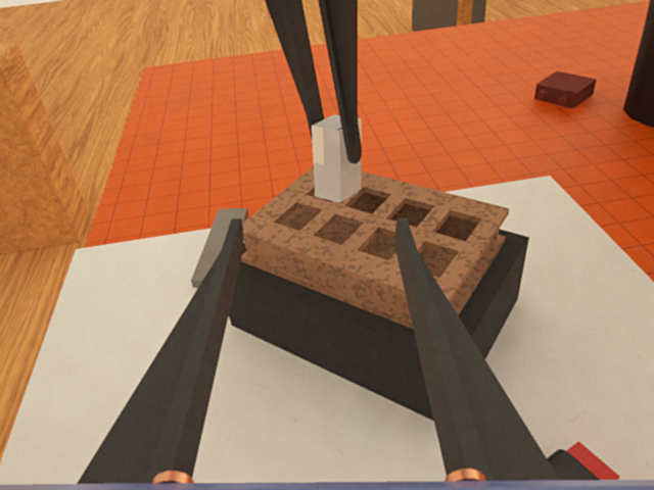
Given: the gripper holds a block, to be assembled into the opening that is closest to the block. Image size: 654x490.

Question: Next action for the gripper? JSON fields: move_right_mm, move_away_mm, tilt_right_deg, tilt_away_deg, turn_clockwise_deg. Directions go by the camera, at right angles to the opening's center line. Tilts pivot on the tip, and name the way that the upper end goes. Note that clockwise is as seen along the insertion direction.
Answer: {"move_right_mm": -1.3, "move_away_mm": -3.0, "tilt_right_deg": -3, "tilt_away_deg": -8, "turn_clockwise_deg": 1}
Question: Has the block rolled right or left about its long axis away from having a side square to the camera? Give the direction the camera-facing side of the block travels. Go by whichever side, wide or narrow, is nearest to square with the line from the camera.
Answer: Left
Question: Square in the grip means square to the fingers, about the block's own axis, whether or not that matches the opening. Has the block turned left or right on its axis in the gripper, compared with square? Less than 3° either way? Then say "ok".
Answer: ok
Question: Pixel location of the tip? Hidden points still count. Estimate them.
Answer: [338, 192]
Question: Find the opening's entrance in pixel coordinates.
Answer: [338, 228]
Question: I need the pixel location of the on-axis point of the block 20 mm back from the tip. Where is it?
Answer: [337, 154]
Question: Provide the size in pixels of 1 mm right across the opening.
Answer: 1.9
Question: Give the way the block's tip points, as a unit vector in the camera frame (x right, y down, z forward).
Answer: [0.03, 0.86, 0.50]
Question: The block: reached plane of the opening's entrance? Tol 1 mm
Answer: No
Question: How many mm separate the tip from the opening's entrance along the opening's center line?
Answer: 20 mm
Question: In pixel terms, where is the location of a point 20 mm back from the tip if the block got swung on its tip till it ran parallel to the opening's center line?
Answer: [335, 157]
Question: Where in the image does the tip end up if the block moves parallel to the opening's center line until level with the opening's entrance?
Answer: [341, 225]
